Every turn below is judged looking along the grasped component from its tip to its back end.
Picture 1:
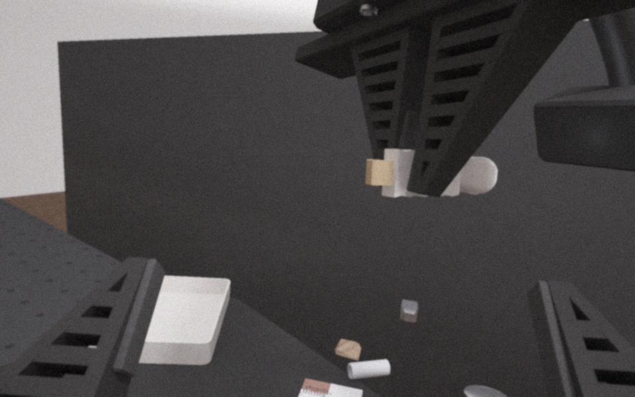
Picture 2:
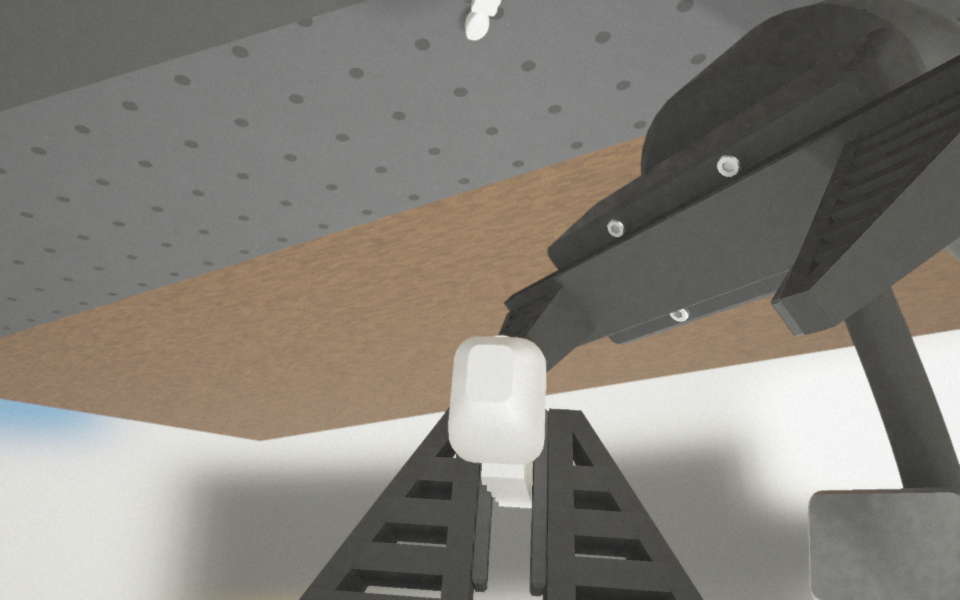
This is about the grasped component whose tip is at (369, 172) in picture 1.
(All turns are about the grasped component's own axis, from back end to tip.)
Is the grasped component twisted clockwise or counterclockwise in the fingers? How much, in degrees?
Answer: 0°

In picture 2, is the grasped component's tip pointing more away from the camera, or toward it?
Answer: Away

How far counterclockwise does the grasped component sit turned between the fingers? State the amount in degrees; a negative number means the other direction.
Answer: 0
